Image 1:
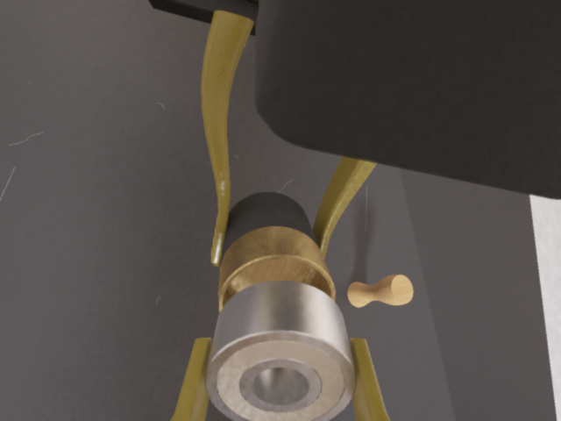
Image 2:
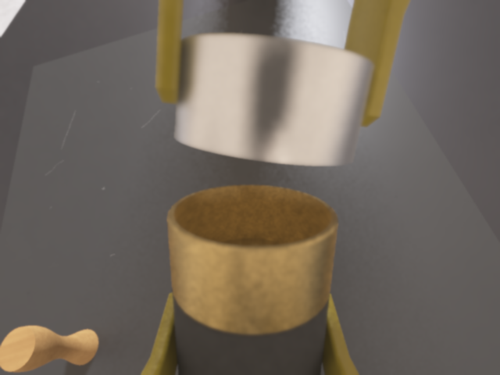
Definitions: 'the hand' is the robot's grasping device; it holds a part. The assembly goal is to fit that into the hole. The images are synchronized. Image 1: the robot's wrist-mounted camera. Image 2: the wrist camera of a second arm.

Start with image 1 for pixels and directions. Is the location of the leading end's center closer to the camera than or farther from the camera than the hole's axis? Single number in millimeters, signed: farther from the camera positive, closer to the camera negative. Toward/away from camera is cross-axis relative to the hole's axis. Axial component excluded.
-4.1
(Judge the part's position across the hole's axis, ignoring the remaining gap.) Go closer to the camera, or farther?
Farther.
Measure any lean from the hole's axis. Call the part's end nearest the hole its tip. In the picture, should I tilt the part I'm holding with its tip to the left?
Yes
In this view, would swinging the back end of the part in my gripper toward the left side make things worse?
Yes
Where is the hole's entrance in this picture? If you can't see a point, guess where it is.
(277, 305)
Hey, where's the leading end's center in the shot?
(280, 331)
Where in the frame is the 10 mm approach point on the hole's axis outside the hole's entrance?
(281, 331)
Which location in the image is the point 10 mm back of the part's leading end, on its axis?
(280, 366)
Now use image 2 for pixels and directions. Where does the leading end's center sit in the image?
(263, 145)
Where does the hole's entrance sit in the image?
(252, 208)
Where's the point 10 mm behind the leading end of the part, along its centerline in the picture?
(271, 87)
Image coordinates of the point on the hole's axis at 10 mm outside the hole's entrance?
(253, 161)
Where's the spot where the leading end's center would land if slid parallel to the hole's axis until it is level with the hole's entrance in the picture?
(261, 216)
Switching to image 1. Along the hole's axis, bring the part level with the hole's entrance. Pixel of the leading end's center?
(275, 294)
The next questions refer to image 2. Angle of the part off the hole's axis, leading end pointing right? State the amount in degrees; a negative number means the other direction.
-6
